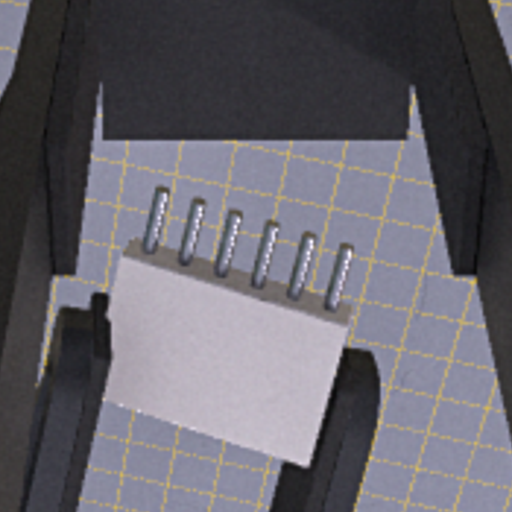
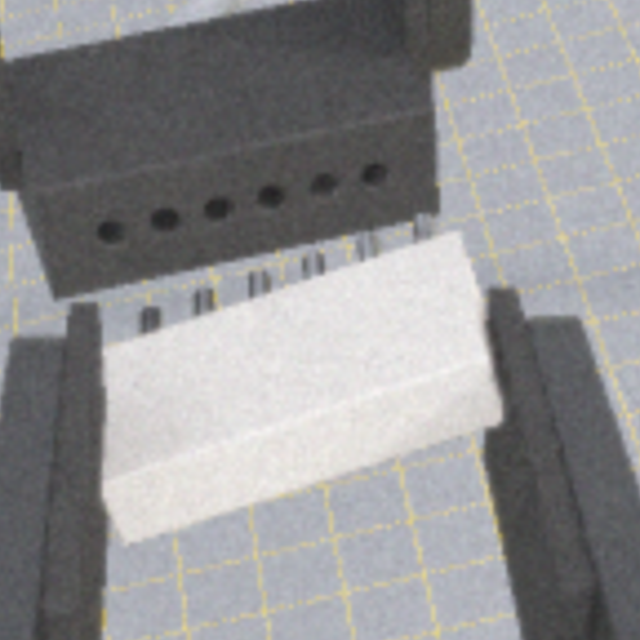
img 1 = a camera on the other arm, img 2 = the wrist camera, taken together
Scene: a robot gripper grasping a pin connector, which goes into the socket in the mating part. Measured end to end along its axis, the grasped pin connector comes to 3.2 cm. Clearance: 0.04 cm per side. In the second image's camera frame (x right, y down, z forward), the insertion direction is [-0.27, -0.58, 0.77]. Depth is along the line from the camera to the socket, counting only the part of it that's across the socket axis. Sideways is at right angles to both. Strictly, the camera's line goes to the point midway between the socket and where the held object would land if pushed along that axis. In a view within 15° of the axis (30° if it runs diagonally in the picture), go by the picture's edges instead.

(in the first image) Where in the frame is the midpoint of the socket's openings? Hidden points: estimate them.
x=254, y=115
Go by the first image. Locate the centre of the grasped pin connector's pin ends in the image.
x=254, y=217
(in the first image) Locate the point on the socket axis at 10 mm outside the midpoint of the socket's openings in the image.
x=253, y=178
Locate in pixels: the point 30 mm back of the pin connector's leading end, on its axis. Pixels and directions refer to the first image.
x=204, y=409
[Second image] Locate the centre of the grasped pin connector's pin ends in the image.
x=286, y=270
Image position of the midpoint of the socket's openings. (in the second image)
x=245, y=205
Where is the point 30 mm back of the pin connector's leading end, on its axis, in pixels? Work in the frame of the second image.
x=300, y=442
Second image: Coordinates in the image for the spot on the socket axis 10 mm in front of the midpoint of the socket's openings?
x=273, y=264
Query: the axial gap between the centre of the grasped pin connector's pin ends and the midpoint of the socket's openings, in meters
0.0145 m
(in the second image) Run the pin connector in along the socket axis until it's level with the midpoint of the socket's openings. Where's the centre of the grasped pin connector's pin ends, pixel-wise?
x=243, y=183
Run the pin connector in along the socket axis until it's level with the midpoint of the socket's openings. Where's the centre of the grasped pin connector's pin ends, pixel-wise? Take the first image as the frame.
x=255, y=125
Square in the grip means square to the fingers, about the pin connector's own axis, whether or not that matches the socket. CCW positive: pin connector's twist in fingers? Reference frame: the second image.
+18.3°
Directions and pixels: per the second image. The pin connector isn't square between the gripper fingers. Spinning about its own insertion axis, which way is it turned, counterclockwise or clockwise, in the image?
counterclockwise
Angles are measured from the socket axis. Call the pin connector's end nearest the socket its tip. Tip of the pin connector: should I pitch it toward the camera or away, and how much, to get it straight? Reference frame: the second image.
Toward, 13.1°
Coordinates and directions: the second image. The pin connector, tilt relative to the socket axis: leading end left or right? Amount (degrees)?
right, 9.3 deg
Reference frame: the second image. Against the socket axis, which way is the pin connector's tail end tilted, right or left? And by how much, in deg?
left, 9.3 deg
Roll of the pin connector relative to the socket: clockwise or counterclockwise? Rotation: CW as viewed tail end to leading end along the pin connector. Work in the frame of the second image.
counterclockwise
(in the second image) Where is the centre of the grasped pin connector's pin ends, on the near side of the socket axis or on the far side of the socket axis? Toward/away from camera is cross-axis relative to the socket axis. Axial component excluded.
near side
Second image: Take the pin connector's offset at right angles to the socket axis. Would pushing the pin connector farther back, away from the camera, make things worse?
No
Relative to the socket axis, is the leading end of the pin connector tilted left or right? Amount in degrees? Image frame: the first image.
right, 12.4 deg
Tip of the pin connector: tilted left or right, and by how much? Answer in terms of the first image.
Right by 12.4°
